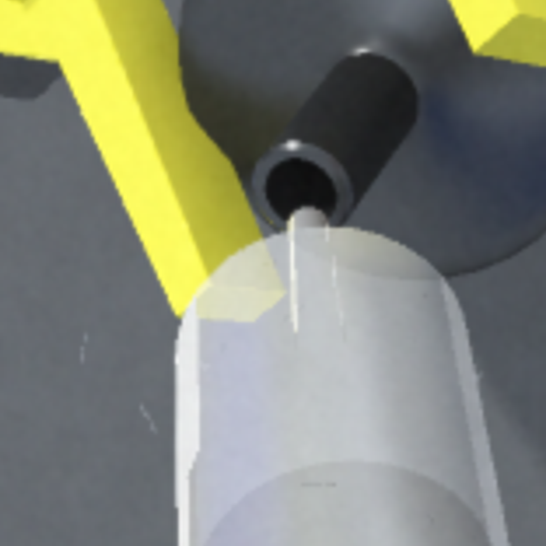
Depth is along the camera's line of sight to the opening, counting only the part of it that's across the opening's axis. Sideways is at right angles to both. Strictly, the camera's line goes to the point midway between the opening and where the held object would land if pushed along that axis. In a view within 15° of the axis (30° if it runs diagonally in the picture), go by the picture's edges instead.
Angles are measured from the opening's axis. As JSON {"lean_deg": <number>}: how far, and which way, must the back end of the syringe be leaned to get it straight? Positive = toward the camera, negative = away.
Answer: {"lean_deg": -12}
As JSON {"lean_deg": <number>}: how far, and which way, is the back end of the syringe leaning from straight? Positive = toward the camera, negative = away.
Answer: {"lean_deg": 12}
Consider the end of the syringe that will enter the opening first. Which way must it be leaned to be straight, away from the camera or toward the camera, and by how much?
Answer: Toward the camera, 12°
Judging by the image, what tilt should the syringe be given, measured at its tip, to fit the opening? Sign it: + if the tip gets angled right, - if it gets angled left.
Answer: 19°
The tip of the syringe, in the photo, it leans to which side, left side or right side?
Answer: left
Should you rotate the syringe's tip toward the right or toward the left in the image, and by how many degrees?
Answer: Toward the right, 19°
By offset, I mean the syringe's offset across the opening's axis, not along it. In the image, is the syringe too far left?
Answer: No
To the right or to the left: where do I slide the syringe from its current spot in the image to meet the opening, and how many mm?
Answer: To the left, 2.2 mm
